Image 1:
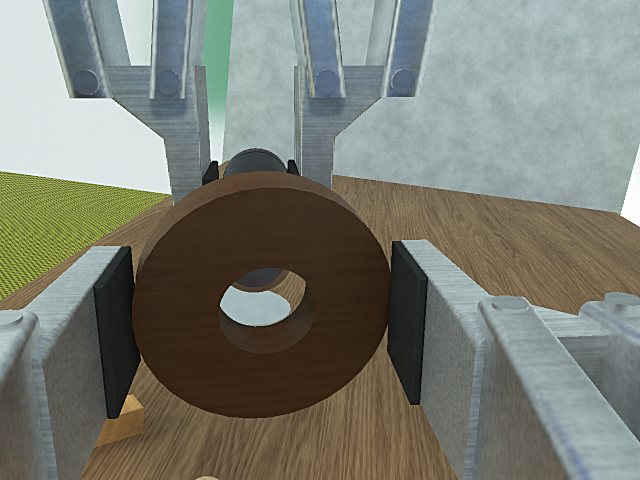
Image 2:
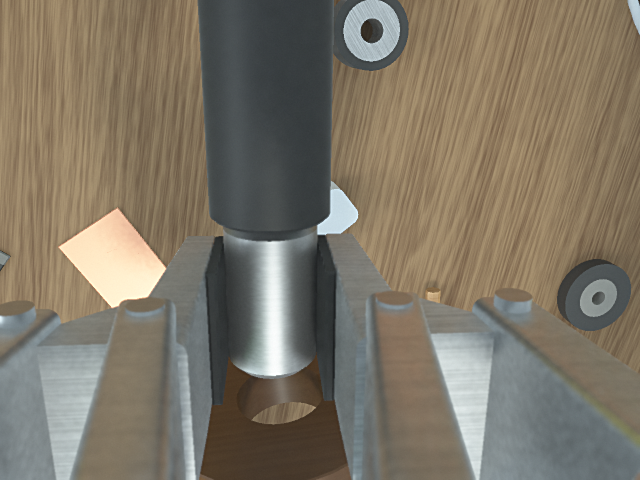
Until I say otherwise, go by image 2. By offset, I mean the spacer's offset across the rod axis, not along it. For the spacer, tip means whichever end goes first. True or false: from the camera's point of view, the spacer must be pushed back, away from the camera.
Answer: False

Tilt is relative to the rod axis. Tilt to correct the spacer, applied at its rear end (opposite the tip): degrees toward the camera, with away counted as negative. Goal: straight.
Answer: 5°

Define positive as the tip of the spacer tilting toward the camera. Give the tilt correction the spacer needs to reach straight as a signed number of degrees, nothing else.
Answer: -5

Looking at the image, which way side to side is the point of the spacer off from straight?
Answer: Left

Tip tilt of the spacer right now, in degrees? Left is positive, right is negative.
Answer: +7°

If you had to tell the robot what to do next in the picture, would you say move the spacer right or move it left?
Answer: I'd say move it left.

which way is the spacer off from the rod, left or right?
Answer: right

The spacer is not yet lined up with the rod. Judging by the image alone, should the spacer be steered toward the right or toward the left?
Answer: Toward the left
